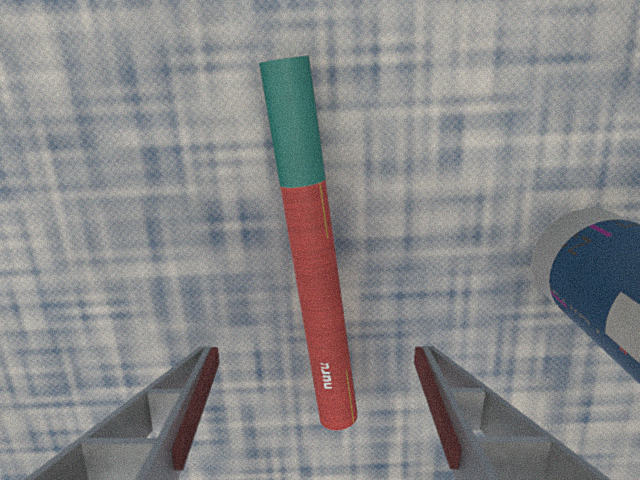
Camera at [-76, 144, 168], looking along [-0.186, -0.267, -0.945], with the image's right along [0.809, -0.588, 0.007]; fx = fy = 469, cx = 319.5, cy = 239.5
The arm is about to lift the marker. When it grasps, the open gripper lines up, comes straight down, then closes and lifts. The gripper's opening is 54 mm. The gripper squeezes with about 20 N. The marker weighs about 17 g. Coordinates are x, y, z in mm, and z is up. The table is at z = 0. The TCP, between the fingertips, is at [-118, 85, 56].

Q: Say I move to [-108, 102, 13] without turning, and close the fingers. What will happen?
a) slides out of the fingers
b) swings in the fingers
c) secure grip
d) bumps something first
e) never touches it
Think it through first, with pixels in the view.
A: Open fingertips: [236, 238] and [391, 238]
Their height above the table: 13 mm
Way in: clear.
The fingers overlap it by 3 mm from their tips.
They meet a corner or a slope.
That's too steep for friction to hold.
Answer: a

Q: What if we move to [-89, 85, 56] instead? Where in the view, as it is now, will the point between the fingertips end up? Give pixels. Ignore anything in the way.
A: [406, 297]
